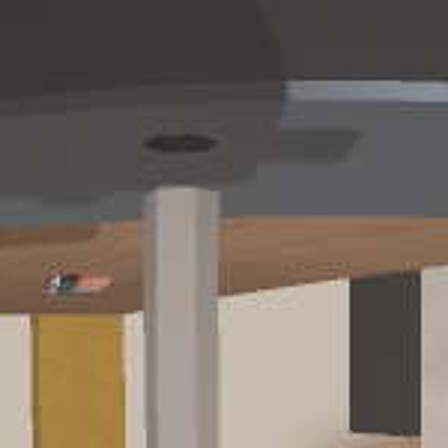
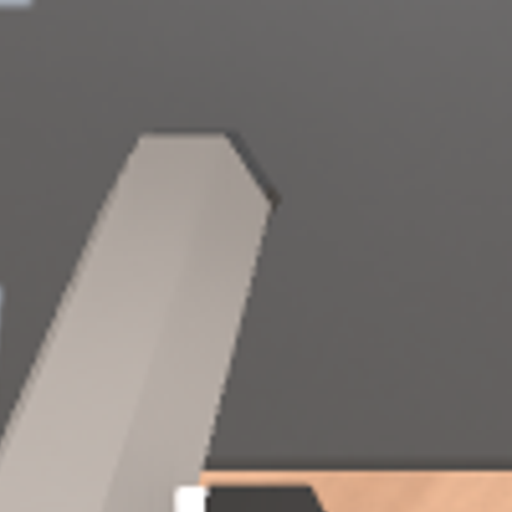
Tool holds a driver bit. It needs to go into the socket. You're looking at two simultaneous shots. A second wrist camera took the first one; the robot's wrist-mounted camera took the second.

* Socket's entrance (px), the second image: (199, 199)
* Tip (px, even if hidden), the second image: (187, 202)
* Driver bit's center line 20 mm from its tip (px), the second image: (139, 343)
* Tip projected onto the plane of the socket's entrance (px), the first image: (182, 147)

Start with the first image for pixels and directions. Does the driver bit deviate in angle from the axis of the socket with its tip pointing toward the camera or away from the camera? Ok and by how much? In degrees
1° toward
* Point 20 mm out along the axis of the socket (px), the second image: (154, 341)

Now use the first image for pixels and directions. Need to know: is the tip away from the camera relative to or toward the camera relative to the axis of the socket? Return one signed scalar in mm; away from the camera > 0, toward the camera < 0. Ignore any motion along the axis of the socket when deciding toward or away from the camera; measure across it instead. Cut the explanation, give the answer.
2
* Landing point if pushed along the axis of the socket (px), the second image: (198, 170)
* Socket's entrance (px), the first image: (180, 144)
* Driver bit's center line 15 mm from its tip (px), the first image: (181, 321)
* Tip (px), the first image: (181, 190)

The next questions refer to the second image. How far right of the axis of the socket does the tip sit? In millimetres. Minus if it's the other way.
-1

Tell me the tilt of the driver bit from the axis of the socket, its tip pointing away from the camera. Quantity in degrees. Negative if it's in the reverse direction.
1
